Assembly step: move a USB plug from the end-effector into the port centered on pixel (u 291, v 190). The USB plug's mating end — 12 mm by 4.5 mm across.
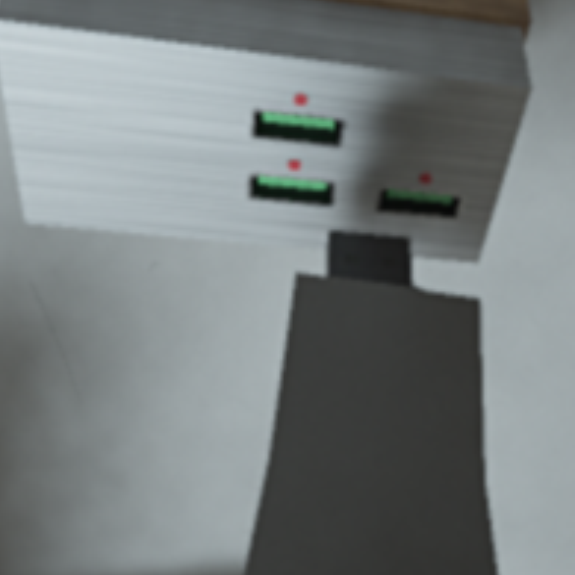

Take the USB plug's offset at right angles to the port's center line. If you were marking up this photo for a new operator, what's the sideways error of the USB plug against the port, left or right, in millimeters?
Right, 11.2 mm
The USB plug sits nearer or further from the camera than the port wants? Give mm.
Further, 2.1 mm.
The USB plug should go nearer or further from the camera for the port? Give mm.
Nearer, 2.1 mm.
